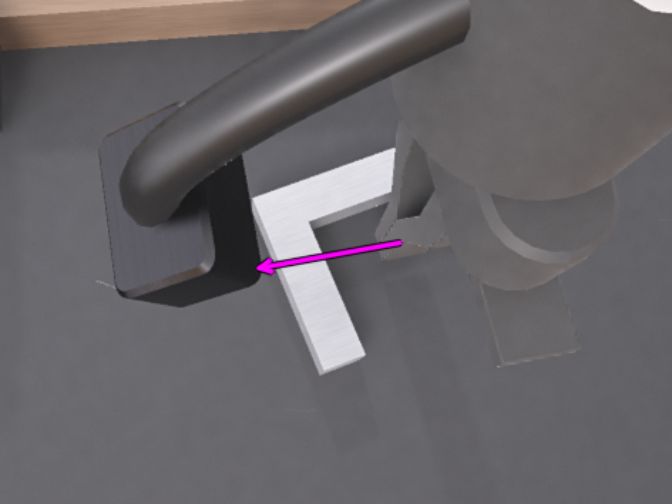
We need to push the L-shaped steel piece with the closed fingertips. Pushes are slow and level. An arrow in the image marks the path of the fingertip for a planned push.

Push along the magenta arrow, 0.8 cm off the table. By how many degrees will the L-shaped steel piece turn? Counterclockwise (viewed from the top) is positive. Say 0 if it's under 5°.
-13
